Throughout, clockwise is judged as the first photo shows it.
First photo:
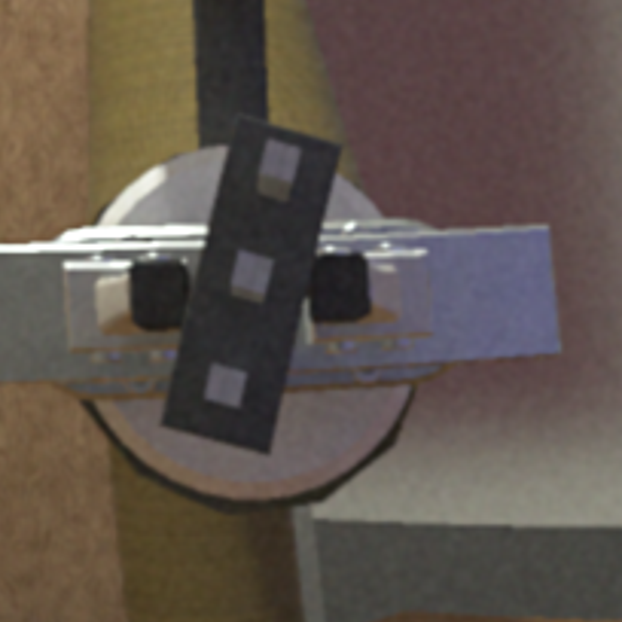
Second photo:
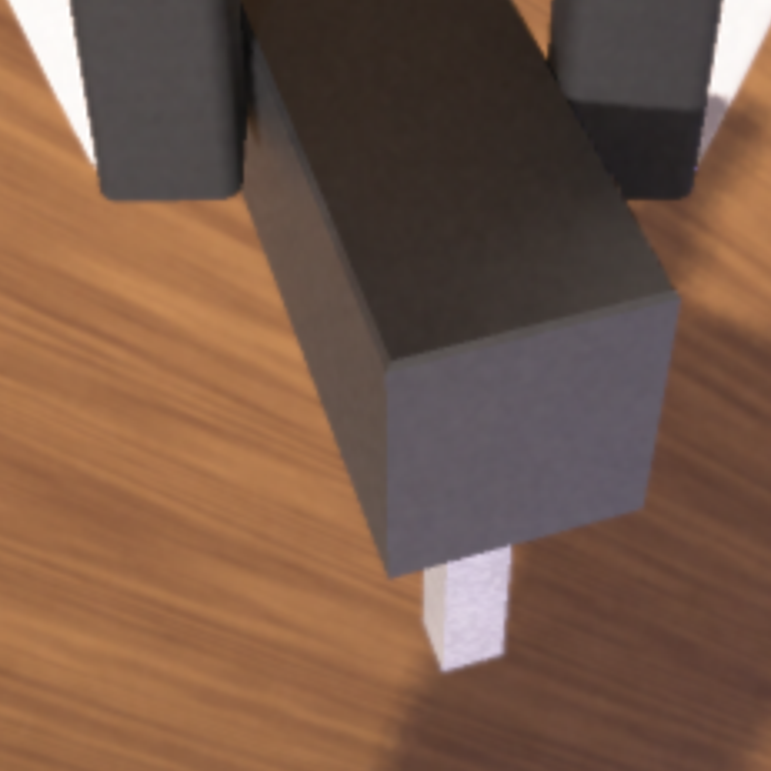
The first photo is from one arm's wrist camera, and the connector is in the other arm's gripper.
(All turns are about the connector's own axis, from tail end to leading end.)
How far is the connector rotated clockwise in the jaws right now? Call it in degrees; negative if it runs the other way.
18
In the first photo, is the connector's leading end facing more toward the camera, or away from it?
Toward
